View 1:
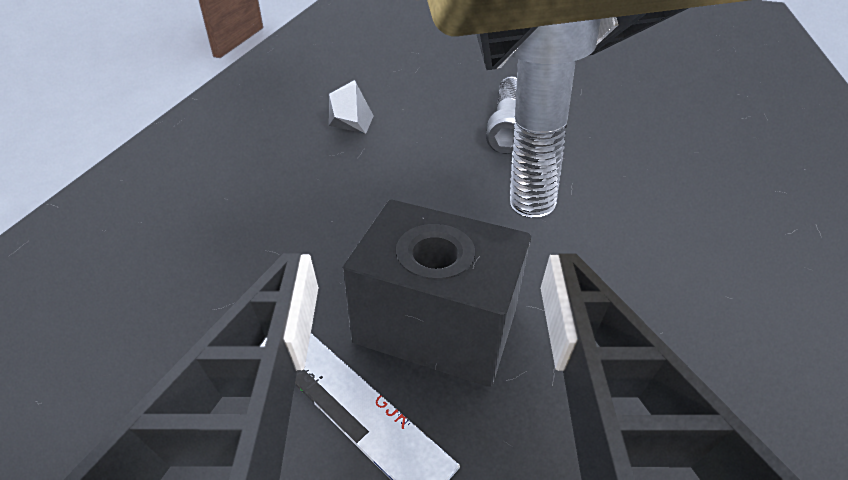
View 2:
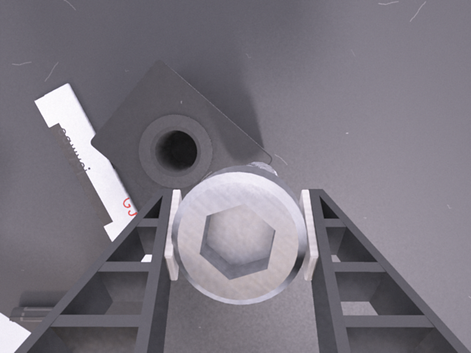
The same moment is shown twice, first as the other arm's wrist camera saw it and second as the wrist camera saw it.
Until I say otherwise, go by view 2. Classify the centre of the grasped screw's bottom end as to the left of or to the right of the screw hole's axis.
right
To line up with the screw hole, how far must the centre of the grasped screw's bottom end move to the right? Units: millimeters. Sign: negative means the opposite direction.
-39
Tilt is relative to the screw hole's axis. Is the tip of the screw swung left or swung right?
It's swung right.
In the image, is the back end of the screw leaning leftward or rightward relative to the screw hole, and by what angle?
Leftward, 6°
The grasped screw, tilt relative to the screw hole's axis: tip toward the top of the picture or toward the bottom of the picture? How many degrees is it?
0°
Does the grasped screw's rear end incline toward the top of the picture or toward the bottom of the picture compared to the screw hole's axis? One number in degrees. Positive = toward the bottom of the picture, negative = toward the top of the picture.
0
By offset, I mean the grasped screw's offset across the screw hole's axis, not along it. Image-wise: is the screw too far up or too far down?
Too far down
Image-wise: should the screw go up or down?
Up
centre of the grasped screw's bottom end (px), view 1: [532, 204]
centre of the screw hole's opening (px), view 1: [435, 249]
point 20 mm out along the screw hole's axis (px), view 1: [437, 215]
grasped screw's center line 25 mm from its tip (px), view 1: [537, 155]
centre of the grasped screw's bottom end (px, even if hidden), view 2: [257, 183]
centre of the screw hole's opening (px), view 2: [175, 151]
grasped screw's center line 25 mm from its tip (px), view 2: [253, 193]
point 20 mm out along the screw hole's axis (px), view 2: [168, 154]
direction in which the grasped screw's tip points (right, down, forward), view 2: [0.10, -0.14, 0.99]
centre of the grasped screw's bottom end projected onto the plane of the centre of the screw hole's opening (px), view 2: [254, 176]
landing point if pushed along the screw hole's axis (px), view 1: [523, 247]
